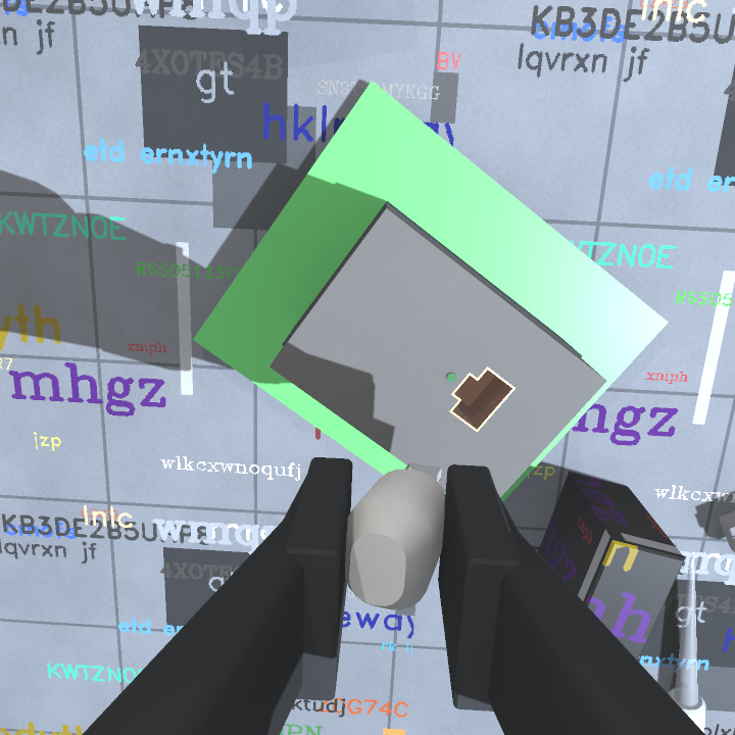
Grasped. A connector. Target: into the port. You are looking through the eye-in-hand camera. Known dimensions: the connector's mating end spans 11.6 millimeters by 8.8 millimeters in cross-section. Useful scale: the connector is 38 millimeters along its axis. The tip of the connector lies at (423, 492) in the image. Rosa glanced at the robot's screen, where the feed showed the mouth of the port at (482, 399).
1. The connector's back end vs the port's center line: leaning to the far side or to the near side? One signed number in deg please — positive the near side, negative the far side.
13
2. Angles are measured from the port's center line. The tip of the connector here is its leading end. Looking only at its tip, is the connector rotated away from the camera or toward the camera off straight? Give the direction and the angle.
Away from the camera, 13°
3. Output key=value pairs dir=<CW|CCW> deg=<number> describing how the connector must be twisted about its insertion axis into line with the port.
dir=CW deg=34
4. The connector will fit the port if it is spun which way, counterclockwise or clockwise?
clockwise
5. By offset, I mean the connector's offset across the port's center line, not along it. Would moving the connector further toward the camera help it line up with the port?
Yes
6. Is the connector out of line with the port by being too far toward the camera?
No
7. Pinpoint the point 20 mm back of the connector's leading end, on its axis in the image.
(402, 526)
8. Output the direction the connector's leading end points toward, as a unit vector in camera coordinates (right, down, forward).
[0.26, -0.10, 0.96]
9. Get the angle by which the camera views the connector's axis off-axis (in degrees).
20°
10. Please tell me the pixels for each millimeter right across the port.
4.6
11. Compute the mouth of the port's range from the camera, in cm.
13.9 cm
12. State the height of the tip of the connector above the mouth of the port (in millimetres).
14.7 mm
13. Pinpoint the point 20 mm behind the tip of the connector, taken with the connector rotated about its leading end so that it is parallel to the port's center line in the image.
(429, 546)
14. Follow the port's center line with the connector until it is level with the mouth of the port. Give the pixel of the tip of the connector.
(420, 462)
